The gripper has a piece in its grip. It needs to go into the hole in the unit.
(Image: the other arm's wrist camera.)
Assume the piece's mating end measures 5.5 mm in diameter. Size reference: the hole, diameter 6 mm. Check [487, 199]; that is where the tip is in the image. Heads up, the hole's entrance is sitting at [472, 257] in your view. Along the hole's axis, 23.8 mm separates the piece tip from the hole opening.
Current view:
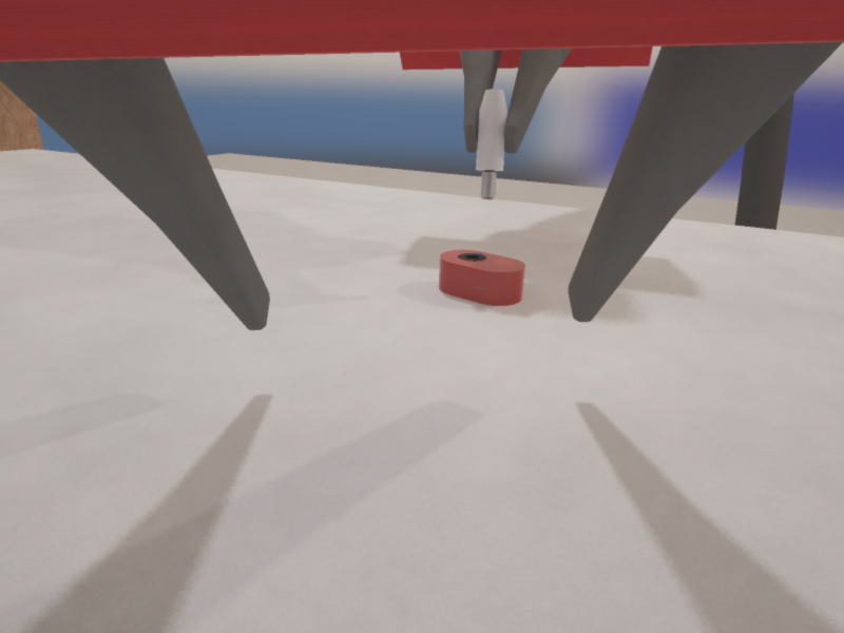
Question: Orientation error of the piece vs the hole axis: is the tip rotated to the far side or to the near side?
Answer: Near side
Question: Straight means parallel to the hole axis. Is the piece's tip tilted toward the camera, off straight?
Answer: Yes.
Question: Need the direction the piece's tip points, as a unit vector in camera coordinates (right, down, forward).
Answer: [-0.04, 0.98, 0.20]
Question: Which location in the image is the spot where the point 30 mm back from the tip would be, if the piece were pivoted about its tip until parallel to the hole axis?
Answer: [493, 117]
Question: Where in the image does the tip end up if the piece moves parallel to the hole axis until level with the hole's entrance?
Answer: [483, 259]
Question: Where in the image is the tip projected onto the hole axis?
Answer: [475, 198]
